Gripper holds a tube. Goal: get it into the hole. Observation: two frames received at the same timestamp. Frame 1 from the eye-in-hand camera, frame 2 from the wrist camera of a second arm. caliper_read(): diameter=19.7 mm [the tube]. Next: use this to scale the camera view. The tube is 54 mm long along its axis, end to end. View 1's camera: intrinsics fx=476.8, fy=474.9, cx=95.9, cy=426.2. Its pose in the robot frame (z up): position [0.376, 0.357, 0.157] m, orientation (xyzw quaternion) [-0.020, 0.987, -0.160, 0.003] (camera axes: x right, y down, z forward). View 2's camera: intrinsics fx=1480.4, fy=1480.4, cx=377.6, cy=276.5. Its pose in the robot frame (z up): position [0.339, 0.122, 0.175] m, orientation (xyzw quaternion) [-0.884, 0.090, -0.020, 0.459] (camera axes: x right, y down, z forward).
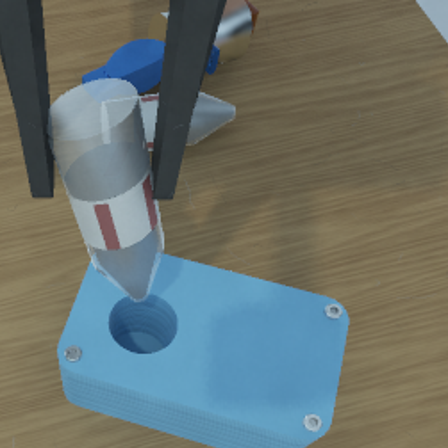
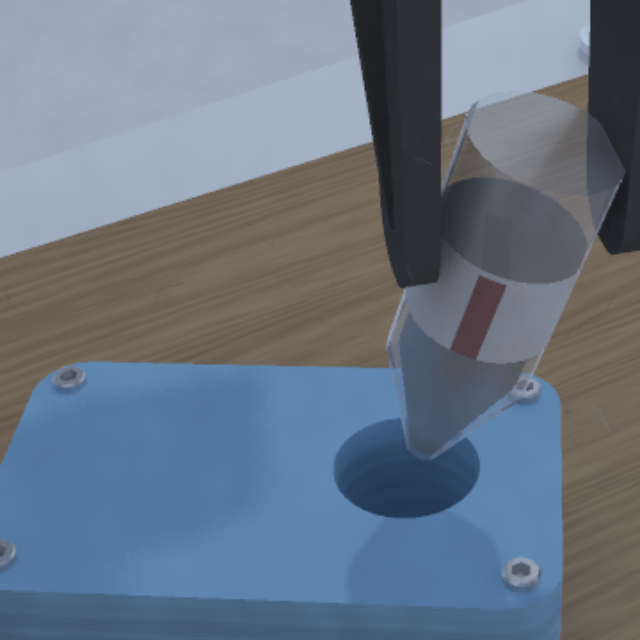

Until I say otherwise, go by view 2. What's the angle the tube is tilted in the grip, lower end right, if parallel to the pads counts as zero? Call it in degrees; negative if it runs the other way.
-15.4

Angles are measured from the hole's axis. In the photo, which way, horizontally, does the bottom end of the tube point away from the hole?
Left

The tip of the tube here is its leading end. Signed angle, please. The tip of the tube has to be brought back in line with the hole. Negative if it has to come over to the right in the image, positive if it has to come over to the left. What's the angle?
-16.9°

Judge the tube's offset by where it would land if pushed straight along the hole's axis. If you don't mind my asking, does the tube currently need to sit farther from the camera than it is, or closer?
farther

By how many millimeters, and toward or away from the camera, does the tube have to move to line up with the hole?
4.3 mm away from the camera.

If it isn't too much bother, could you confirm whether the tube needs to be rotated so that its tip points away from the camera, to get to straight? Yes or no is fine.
No

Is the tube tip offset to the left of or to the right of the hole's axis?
right

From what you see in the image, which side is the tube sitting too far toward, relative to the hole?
The right
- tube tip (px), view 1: x=139, y=295
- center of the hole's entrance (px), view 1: x=143, y=322
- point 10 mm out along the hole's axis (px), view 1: x=146, y=304
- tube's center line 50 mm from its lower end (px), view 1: x=95, y=130
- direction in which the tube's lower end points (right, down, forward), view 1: [0.26, 0.45, 0.85]
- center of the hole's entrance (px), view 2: x=406, y=466
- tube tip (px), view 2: x=423, y=446
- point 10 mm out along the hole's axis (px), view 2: x=403, y=413
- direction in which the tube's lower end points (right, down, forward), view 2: [-0.25, 0.73, 0.64]
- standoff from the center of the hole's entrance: 0.0075 m
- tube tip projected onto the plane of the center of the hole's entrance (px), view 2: x=424, y=485
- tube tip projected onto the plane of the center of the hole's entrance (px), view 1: x=137, y=309
